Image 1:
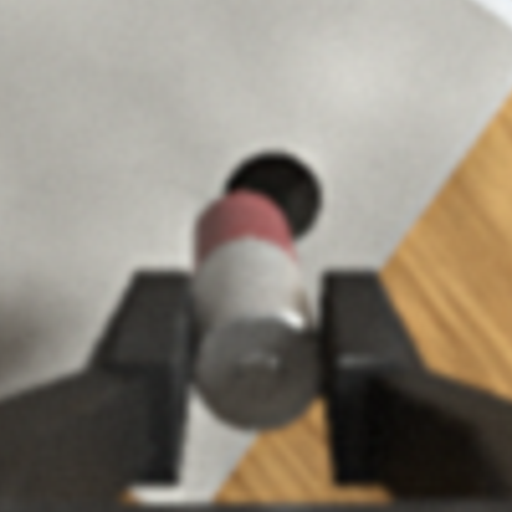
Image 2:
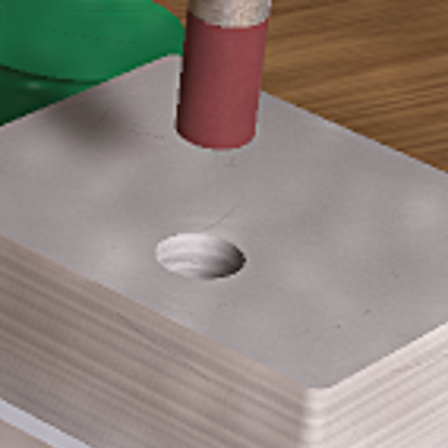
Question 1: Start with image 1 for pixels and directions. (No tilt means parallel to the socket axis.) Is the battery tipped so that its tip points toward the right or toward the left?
Its tip points toward the left.

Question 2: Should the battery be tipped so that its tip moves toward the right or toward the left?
Its tip should move toward the right.

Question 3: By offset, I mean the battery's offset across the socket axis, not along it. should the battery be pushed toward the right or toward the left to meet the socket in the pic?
toward the right
